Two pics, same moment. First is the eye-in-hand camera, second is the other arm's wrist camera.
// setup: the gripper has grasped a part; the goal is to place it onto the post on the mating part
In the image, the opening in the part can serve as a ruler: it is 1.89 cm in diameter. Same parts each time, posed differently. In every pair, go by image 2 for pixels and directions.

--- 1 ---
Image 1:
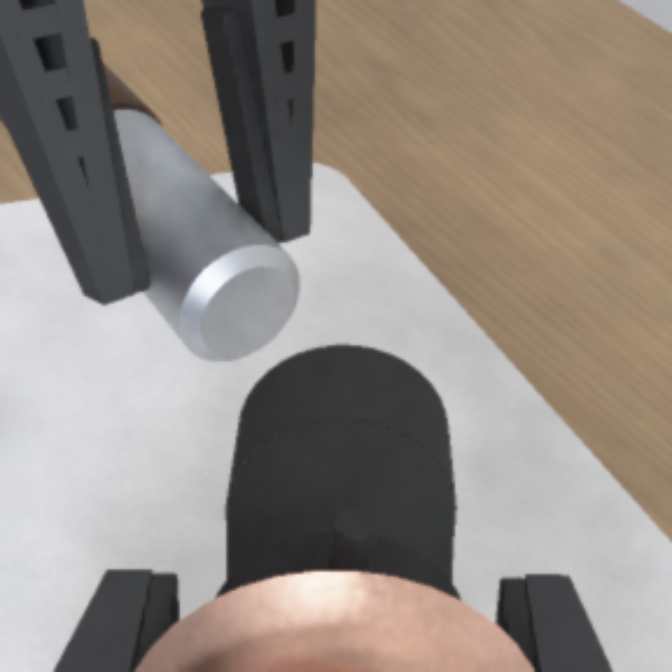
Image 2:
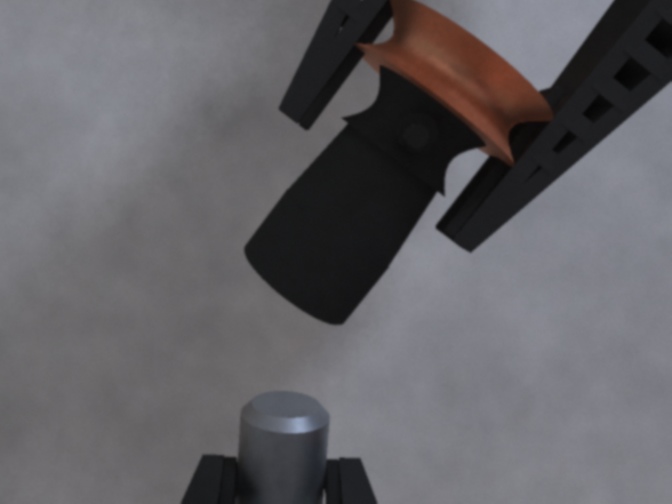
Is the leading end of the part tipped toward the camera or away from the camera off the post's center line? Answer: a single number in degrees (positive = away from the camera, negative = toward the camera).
6.1
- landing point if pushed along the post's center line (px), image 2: [286, 399]
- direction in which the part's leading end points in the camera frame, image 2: [-0.60, 0.78, 0.17]

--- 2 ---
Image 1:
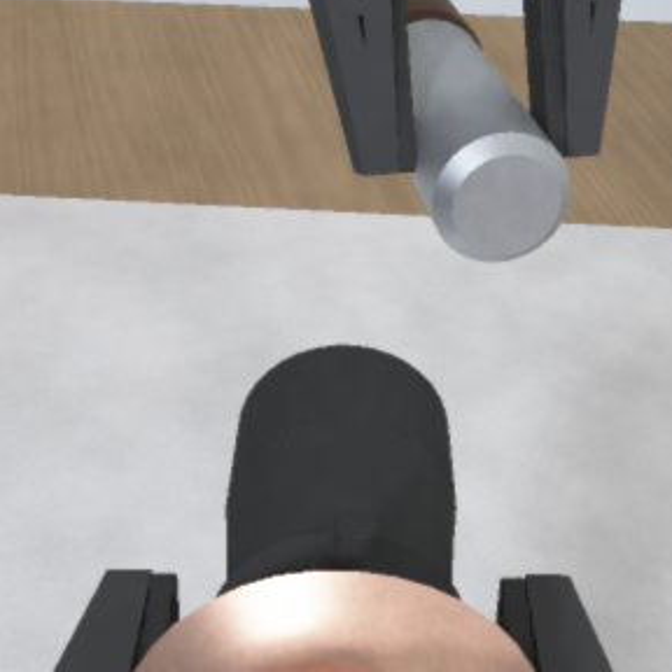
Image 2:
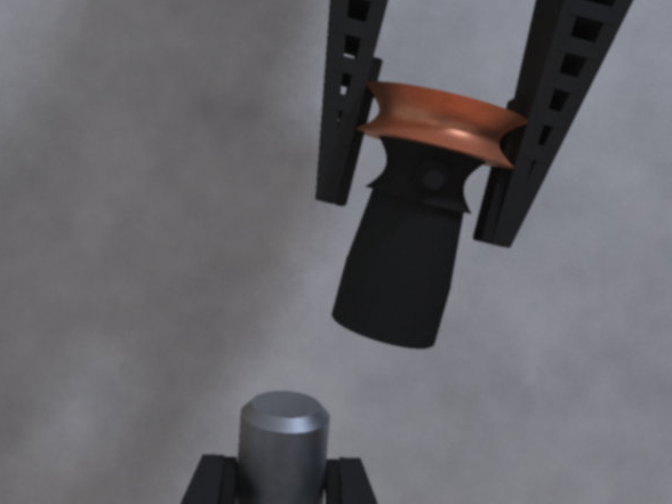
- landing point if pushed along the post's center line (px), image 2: [378, 371]
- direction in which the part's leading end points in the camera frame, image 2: [-0.25, 0.96, 0.11]

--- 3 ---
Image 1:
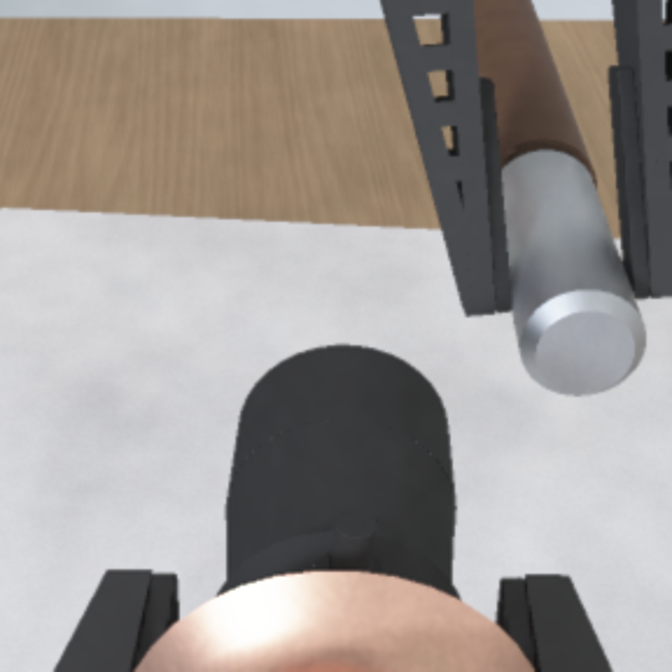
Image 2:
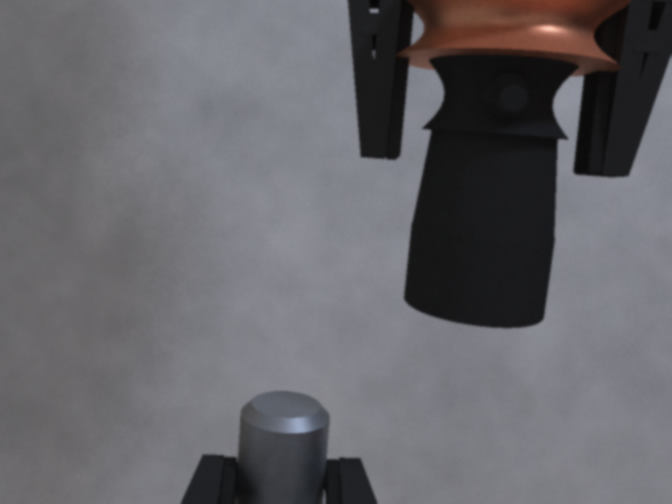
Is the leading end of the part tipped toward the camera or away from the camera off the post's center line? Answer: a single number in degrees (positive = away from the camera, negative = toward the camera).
2.4
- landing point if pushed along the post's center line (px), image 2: [458, 432]
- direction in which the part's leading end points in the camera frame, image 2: [-0.08, 0.99, 0.15]

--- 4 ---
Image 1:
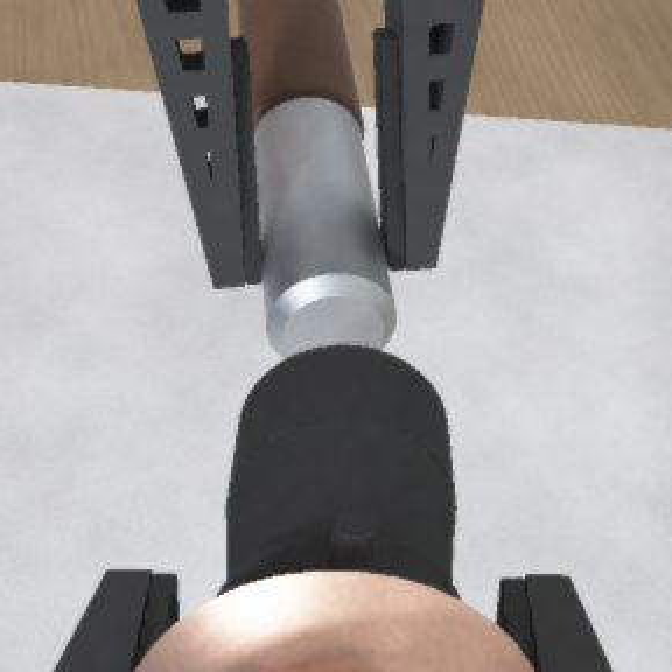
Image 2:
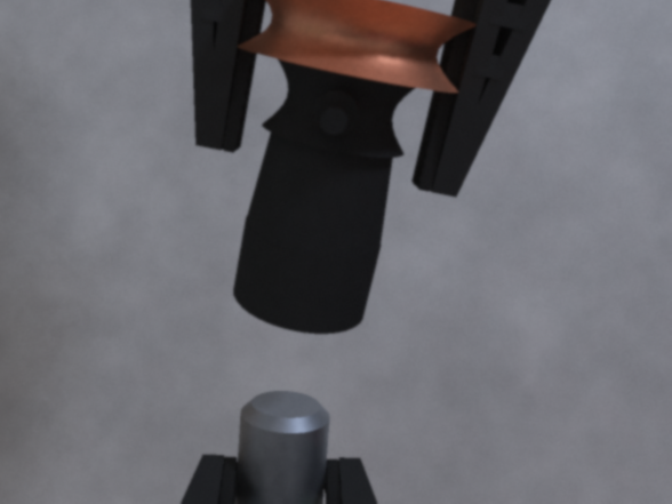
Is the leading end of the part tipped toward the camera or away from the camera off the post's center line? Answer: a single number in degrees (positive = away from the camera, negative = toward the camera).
11.4
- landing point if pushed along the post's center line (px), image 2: [290, 414]
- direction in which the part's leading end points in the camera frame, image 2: [-0.19, 0.93, 0.30]
